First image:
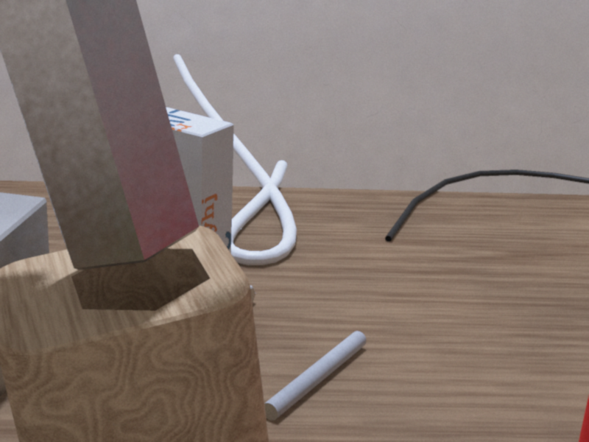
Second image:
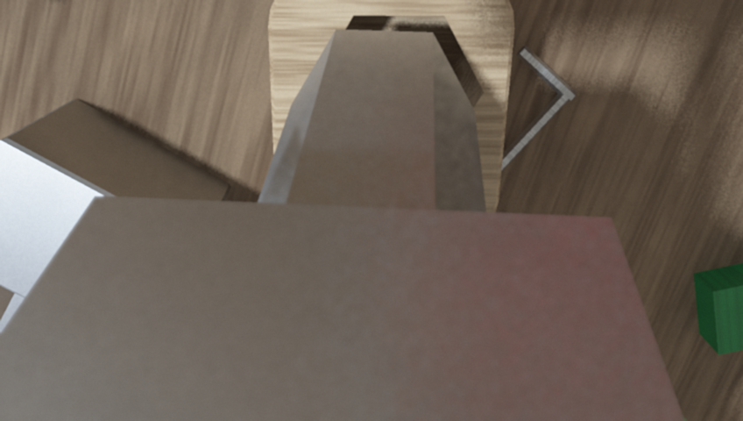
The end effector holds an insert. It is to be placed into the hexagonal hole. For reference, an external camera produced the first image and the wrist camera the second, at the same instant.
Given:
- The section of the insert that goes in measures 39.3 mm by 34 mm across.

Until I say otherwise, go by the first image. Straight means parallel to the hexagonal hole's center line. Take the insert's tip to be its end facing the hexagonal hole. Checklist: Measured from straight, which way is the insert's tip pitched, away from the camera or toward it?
The tip is pitched 4° toward the camera.
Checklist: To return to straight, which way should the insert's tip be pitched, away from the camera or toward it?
The tip should be pitched 4° away from the camera.
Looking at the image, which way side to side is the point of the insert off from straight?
Right
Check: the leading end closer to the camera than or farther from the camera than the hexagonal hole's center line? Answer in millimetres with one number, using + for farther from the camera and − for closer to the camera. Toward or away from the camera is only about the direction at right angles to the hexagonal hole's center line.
3.6
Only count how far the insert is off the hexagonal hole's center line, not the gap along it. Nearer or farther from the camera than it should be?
farther
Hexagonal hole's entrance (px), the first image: [139, 277]
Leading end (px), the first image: [132, 239]
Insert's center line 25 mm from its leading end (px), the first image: [105, 153]
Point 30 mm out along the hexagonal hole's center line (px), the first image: [122, 175]
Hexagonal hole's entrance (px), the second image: [396, 91]
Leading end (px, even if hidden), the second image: [382, 105]
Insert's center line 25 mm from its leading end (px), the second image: [376, 161]
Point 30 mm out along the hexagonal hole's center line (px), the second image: [405, 139]
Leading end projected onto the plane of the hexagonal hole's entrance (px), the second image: [381, 91]
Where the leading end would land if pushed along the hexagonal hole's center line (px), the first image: [137, 271]
